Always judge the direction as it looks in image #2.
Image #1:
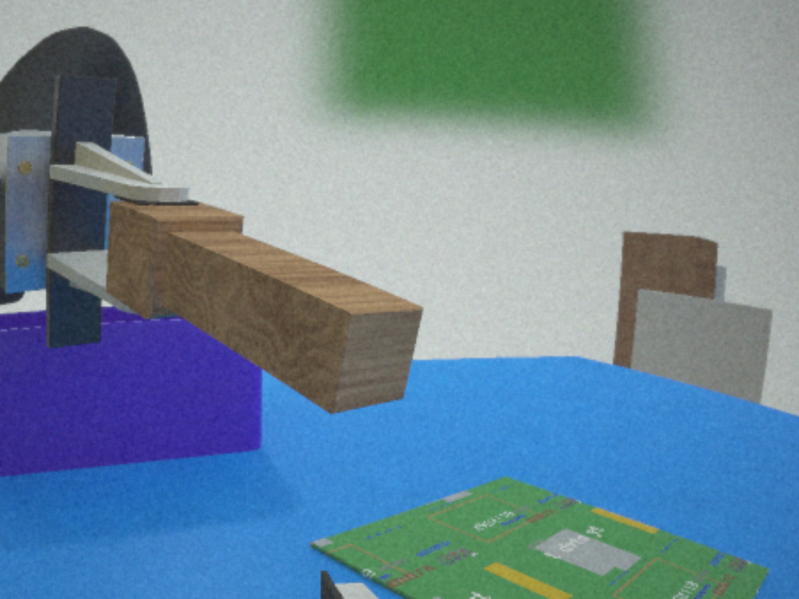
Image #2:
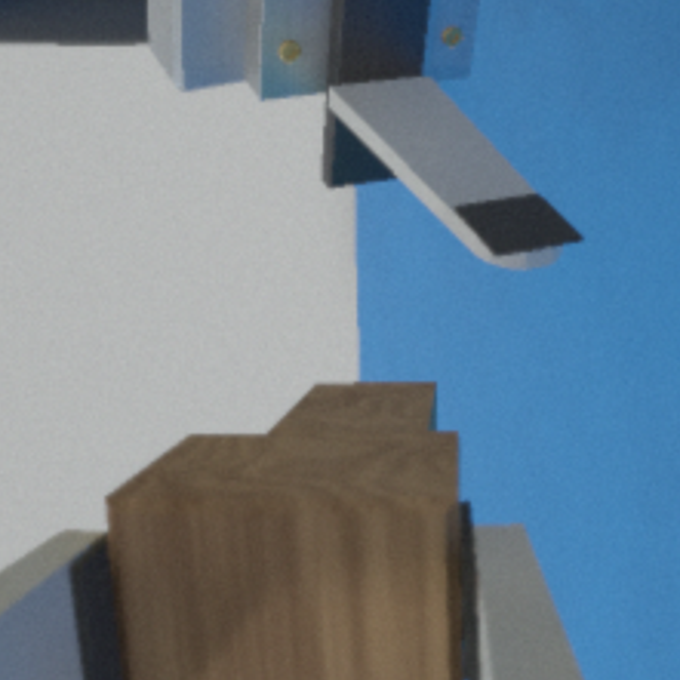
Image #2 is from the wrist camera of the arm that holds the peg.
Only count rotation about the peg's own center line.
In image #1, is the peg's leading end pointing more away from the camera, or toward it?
Toward
